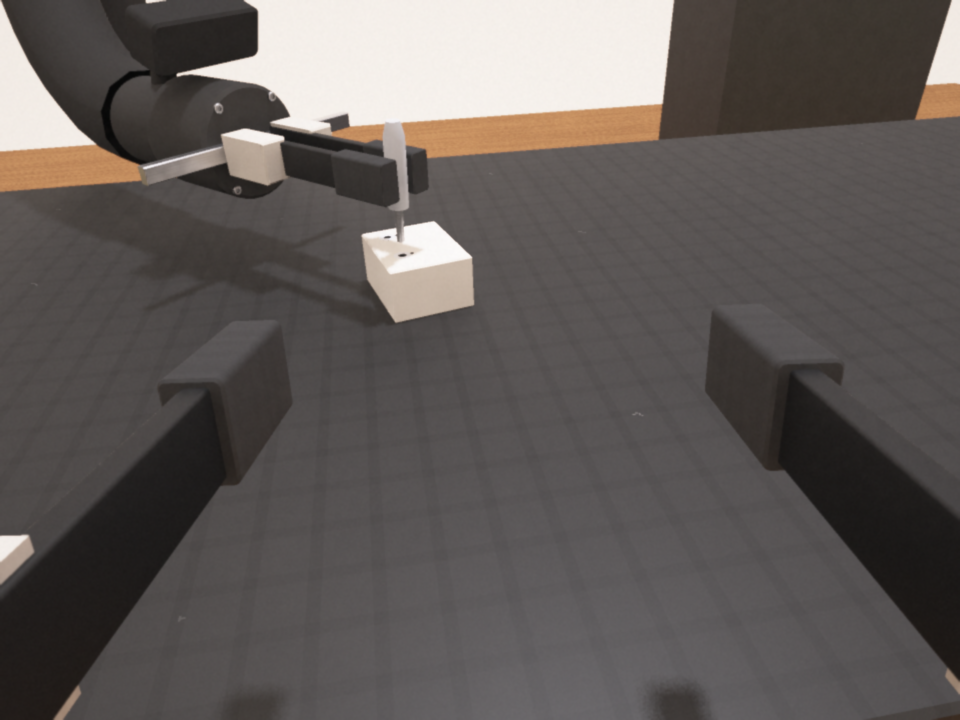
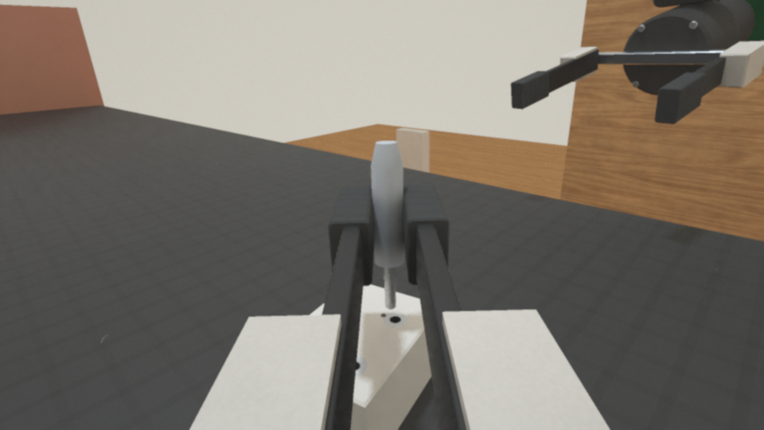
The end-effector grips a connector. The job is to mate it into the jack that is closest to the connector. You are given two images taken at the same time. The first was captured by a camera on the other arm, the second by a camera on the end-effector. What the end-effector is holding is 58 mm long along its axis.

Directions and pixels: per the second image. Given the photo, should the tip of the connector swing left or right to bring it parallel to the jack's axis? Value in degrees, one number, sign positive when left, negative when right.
0
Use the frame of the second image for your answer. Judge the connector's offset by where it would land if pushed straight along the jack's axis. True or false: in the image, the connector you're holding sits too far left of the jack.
True
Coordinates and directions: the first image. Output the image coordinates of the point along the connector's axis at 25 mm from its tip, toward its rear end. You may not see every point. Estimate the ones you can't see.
[397, 192]
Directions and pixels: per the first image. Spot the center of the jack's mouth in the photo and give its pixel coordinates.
[402, 255]
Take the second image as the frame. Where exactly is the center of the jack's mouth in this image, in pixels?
[395, 319]
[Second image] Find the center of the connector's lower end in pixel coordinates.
[390, 307]
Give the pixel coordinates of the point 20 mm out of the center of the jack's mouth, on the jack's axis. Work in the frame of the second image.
[393, 271]
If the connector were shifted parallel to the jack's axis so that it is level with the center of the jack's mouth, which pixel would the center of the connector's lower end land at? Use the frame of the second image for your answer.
[391, 322]
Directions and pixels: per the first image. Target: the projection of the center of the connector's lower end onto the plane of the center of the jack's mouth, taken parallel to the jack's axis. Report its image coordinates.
[402, 253]
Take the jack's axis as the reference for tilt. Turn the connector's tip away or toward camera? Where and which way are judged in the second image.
away
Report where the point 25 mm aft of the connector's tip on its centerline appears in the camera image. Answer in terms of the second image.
[388, 242]
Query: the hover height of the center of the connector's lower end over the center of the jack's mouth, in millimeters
6 mm
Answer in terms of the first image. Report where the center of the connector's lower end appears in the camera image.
[400, 241]
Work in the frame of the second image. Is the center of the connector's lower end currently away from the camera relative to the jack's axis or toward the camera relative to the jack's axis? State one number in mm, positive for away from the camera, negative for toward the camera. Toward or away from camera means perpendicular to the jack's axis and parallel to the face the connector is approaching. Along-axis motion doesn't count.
-2
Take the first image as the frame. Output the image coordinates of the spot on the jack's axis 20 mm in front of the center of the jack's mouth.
[398, 216]
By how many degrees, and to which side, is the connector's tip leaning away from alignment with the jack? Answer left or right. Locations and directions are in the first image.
2 degrees, left
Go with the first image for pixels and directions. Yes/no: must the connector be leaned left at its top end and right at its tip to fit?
yes
